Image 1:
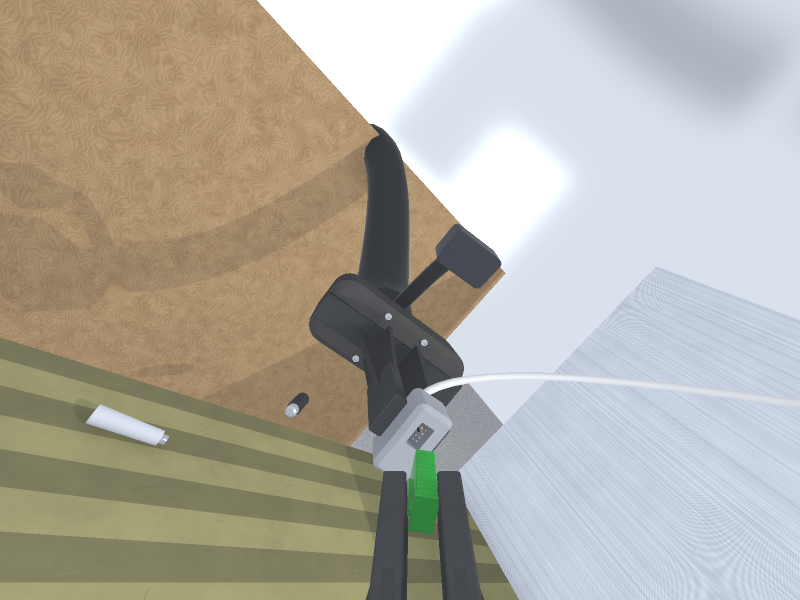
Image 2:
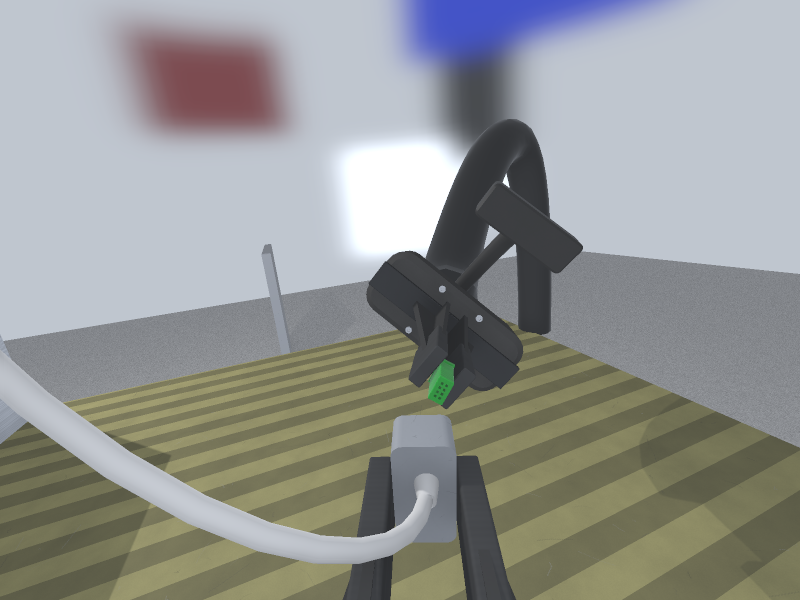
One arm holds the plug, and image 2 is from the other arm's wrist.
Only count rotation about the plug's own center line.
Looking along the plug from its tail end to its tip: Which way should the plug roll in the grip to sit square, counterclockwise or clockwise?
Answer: Counterclockwise
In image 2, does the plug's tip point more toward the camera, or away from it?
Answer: Toward
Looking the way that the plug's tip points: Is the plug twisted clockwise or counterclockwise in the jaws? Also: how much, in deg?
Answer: 12 deg clockwise
